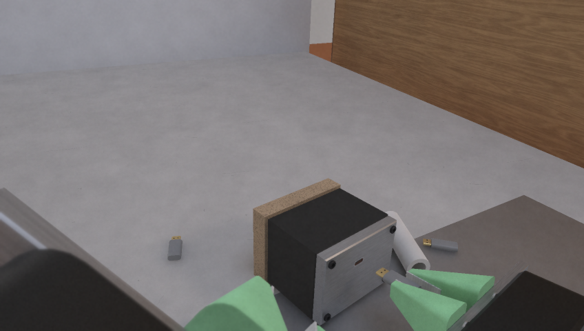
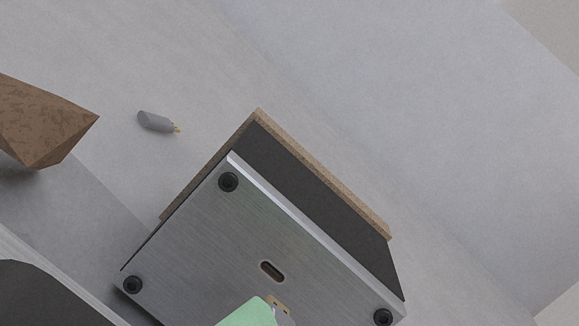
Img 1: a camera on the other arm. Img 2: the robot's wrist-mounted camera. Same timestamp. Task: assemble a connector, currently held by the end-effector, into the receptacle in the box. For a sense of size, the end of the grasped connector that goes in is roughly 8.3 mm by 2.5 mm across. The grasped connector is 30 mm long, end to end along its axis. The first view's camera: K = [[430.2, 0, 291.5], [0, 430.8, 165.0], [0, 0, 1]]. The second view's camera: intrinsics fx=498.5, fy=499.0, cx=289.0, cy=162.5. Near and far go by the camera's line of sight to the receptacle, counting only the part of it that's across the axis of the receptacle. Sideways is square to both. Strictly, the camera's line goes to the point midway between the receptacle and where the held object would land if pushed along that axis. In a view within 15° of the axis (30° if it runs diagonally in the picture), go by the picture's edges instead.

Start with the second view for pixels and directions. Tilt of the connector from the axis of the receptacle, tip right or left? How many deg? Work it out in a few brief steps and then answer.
Tip at (277, 304)
10 mm back along its center line: (276, 323)
If it were straight, that would be at (274, 325)
The difference has a component of 2.0 px right
At about 3.79 px/mm, that's 2.0 / 3.79 = 0.5 mm
Its tail end leans asin(0.5 / 10) = 3° that way, so its tip points left
Final answer: left, 3°
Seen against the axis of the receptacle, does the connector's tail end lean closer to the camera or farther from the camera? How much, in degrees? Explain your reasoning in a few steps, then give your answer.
If it were straight, the connector would be seen about 31° from end-on
It's seen about 28° from end-on
Its tail end leans 31 - 28 = 3° closer to the camera, so its tip points farther from the camera
Final answer: closer, 3°
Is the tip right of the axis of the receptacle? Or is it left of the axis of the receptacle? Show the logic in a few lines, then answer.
Tip at (277, 304), receptacle at (272, 271)
Gap along the axis ≈ 15.5 mm
Pushed straight in, it lands at (281, 278)
Its miss has a component of 10.4 px right
Scale that way ≈ 3.19 px/mm
Offset = 10.4 / 3.19 = 3.3 mm
Final answer: right
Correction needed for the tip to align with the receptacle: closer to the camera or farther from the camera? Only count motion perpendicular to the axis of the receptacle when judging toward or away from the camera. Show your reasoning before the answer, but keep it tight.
The second view: tip at (277, 304), receptacle at (272, 271)
The first view: tip at (379, 270), receptacle at (358, 261)
Let g be the gap along the axis, d the offset away from the second view's camera, and s the offset to the right in the second view
s ≈ 3.3 mm
In the second view it looks 8.7 mm out along the axis: 0.46 g + 0.89 d - 0.02 s = 8.7
In the first view it looks 14.8 mm out along the axis: 0.88 g + 0.46 d + 0.1 s = 14.8
Solving: g = 15.5 mm, d = 1.9 mm
Final answer: closer
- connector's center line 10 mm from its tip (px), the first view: (391, 277)
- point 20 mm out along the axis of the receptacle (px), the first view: (380, 276)
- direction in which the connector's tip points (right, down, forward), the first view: [-0.66, -0.29, 0.69]
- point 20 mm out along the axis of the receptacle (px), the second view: (265, 305)
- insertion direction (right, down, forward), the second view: [0.06, -0.25, 0.97]
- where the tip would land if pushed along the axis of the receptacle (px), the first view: (362, 259)
